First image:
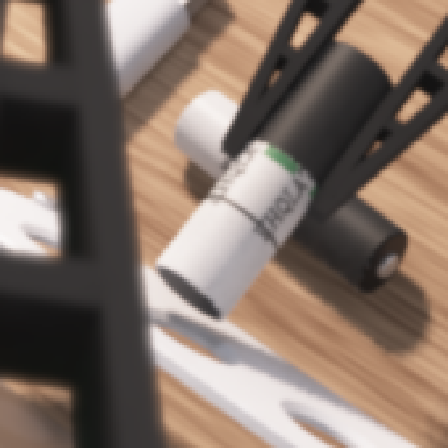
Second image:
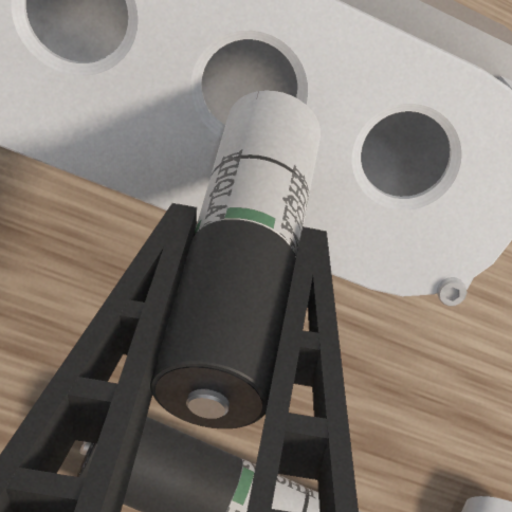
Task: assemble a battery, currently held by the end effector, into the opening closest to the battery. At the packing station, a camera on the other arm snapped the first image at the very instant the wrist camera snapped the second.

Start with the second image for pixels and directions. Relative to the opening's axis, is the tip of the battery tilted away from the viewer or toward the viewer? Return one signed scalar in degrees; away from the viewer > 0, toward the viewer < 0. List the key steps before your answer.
If it were straight, the battery would be seen about 17° from end-on
It's seen about 41° from end-on
Its tail end leans 41 - 17 = 24° away from the viewer, so its tip points toward the viewer
Answer: -24
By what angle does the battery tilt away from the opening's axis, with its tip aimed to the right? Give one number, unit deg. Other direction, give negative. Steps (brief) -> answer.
Tip at (274, 127)
50 mm back along its center line: (208, 399)
If it were straight, that would be at (279, 263)
The difference has a component of 72.1 px to the left
At about 8.94 px/mm, that's 72.1 / 8.94 = 8.1 mm
Its tail end leans asin(8.1 / 50) = 9° that way, so its tip points to the right
Answer: 9
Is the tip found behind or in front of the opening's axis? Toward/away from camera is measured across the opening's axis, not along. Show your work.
The second image: tip at (274, 127), opening at (249, 90)
The first image: tip at (188, 294), opening at (192, 336)
Let g be the gap along the axis, d the offset away from the second image's camera, and s the offset to the right in the second image
s ≈ 3.8 mm
In the second image it looks 5.2 mm out along the axis: 0.25 g + 0.97 d - 0.05 s = 5.2
In the first image it looks 5.6 mm out along the axis: 0.98 g + 0.22 d = 5.6
Solving: g = 4.7 mm, d = 4.3 mm
Answer: behind
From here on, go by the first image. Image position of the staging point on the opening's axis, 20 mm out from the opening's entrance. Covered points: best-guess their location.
(249, 226)
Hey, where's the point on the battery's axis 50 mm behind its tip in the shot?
(361, 66)
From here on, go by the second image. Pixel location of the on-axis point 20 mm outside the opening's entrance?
(247, 127)
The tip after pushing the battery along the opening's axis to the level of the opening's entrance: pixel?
(274, 118)
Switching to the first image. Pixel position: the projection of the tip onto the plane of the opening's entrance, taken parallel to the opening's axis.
(175, 319)
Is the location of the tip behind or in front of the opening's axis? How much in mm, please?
behind, 4.4 mm
